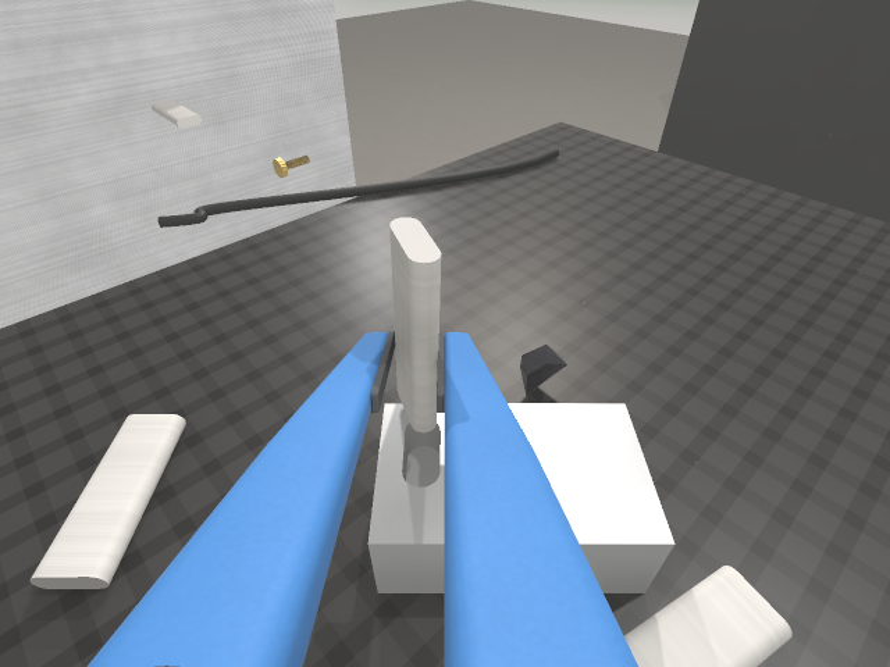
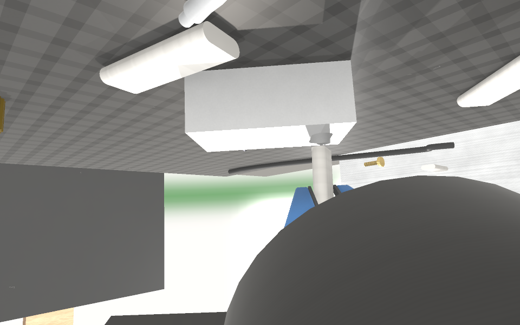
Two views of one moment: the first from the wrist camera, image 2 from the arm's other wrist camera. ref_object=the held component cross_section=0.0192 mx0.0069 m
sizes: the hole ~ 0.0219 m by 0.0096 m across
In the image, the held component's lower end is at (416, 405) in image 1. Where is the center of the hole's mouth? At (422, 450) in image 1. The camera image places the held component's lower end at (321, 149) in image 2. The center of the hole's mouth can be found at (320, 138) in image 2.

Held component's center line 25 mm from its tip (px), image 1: (415, 338)
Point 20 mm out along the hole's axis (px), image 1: (419, 399)
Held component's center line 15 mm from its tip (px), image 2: (323, 179)
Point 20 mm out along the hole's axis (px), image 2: (323, 180)
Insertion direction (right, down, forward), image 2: [-0.05, -0.99, 0.16]
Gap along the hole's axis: 3.0 mm
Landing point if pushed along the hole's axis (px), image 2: (321, 143)
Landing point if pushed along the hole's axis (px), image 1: (416, 412)
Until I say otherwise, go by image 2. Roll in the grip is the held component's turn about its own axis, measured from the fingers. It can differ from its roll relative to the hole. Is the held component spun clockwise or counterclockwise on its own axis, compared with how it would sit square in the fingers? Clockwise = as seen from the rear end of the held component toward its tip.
Counterclockwise
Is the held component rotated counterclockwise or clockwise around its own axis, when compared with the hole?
Counterclockwise
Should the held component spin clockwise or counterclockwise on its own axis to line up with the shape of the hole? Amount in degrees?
21 deg clockwise
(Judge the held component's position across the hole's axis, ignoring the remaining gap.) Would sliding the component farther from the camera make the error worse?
Yes
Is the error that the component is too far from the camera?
Yes
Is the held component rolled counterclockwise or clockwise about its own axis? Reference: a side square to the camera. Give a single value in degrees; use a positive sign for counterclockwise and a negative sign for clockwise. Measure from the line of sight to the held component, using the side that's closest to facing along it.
13
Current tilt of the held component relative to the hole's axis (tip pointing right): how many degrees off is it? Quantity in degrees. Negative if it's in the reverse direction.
2
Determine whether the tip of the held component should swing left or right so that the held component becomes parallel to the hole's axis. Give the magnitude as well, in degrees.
2 deg left
